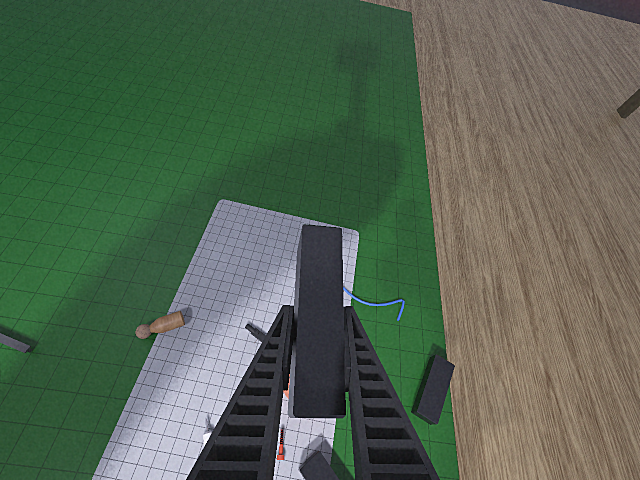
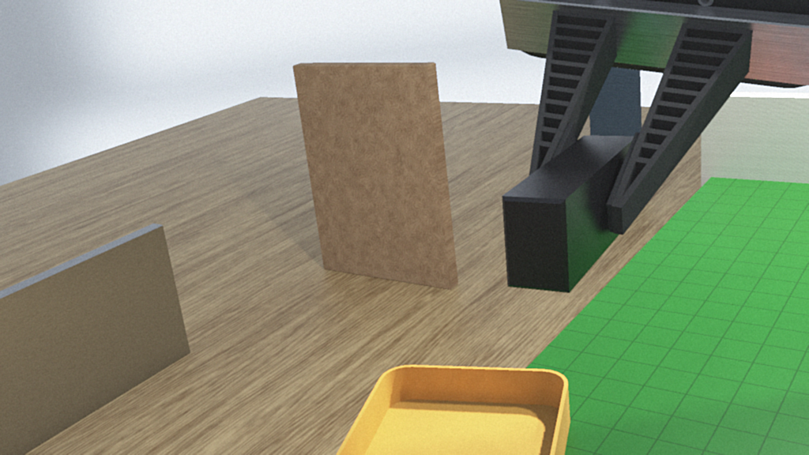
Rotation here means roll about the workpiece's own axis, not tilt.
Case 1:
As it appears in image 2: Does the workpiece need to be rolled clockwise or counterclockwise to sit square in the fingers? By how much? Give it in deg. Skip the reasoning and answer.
clockwise, 8°

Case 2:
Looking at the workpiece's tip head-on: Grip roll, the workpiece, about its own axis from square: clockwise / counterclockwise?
counterclockwise
